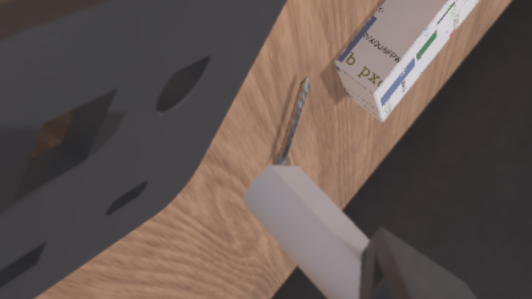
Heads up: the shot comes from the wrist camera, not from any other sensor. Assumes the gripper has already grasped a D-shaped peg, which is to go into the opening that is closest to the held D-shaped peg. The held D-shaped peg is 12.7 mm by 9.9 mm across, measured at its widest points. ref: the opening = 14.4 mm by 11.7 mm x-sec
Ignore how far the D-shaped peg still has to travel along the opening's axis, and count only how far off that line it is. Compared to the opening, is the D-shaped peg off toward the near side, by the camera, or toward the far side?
Toward the near side, 7.6 mm.
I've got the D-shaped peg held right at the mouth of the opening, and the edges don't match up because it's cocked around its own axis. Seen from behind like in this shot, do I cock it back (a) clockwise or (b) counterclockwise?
b
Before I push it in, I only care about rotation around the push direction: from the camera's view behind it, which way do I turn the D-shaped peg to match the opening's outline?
Counterclockwise
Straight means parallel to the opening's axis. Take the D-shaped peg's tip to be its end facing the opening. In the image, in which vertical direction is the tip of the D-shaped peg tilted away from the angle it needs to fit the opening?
Up
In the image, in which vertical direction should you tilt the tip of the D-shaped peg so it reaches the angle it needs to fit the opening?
Down
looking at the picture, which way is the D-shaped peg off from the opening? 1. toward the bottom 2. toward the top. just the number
1
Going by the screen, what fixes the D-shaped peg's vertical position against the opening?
Bring it higher
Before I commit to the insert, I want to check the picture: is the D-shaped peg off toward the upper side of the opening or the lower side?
It's off toward the lower side in the picture.
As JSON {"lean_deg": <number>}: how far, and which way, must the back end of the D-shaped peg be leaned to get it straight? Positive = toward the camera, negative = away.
{"lean_deg": -11}
